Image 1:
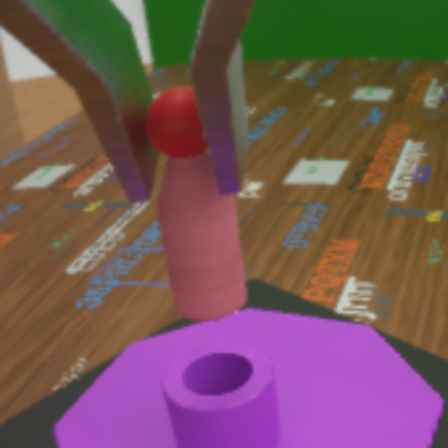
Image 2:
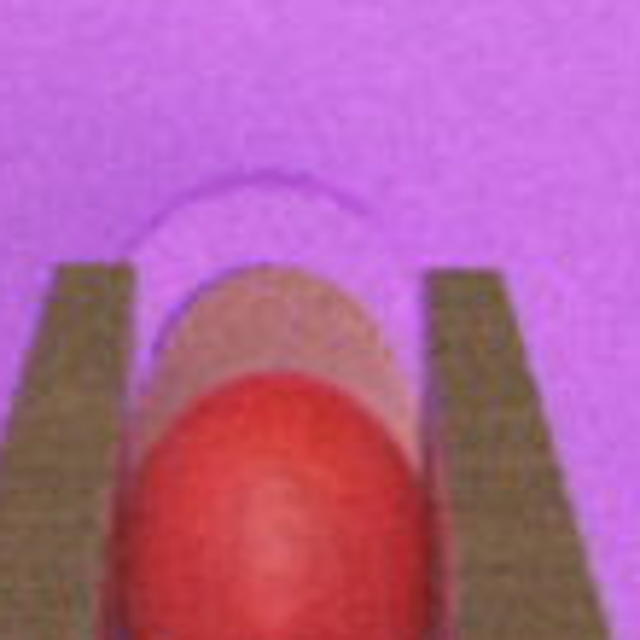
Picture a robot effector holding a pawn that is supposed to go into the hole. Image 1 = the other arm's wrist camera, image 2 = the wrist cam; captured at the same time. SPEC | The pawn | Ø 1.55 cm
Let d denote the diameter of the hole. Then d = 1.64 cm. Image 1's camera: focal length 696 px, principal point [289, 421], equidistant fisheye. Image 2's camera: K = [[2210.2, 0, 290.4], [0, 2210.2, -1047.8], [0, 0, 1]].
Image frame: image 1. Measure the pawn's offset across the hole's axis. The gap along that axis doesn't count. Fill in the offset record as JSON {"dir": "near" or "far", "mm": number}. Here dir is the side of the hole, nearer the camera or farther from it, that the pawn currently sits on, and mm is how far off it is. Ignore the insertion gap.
{"dir": "far", "mm": 1.4}
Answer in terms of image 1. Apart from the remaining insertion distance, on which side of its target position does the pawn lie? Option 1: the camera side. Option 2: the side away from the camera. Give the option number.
2
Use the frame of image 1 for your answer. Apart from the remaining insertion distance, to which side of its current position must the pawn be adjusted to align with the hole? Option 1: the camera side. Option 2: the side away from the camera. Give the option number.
1
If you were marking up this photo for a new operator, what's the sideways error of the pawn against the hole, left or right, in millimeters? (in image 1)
Right, 1.3 mm
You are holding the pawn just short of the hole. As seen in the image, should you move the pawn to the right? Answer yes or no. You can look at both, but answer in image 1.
No
